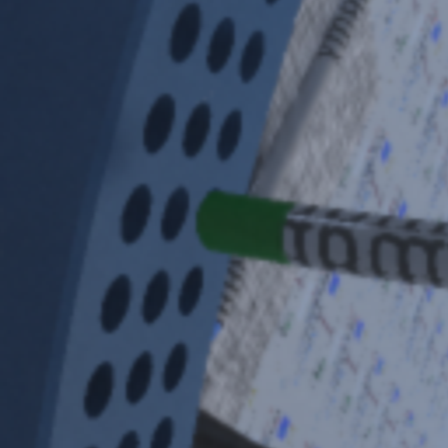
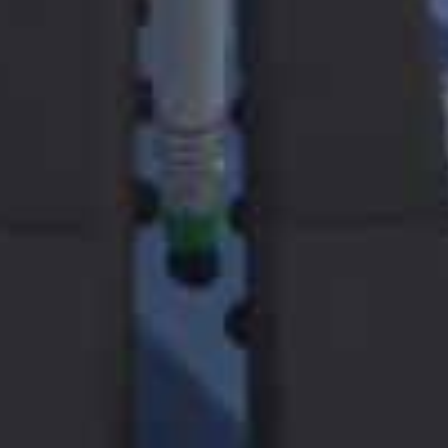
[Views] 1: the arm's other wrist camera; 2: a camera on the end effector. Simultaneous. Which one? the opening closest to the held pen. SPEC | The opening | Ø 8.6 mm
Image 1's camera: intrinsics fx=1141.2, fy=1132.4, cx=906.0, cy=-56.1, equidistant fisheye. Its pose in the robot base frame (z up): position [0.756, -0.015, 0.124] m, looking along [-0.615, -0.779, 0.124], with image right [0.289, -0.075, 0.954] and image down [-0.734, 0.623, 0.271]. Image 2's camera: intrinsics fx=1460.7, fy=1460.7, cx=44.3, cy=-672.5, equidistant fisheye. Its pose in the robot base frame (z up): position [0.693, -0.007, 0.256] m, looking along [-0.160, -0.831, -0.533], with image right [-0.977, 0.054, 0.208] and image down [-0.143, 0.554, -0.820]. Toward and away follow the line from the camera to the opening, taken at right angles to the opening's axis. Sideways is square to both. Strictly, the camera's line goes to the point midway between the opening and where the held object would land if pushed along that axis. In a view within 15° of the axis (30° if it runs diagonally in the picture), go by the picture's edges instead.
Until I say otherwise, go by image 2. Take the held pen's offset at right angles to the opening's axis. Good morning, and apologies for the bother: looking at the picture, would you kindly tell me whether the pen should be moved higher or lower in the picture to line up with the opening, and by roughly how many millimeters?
Lower, by 1.0 mm
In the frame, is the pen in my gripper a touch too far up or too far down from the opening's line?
up
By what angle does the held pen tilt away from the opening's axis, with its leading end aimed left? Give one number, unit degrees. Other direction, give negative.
-16.6
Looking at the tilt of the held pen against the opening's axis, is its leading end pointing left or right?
right
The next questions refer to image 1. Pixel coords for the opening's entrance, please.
(136, 214)
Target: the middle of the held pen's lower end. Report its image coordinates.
(208, 219)
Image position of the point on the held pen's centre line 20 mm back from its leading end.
(335, 240)
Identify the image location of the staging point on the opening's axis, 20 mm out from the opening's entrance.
(262, 263)
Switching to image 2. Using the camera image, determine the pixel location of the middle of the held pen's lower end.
(189, 227)
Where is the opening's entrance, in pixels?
(193, 263)
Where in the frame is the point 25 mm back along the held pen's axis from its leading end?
(189, 156)
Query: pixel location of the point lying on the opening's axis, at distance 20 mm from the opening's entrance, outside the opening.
(235, 214)
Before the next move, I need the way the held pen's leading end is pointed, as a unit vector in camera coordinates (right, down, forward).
[0.08, 0.84, 0.54]
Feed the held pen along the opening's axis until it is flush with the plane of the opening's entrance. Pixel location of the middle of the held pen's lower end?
(166, 256)
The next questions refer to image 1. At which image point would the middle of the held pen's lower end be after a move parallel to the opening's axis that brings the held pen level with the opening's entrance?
(134, 190)
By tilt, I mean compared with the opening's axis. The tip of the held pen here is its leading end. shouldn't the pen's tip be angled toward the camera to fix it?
yes
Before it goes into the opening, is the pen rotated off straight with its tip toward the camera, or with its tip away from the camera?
It's rotated with its tip away from the camera.
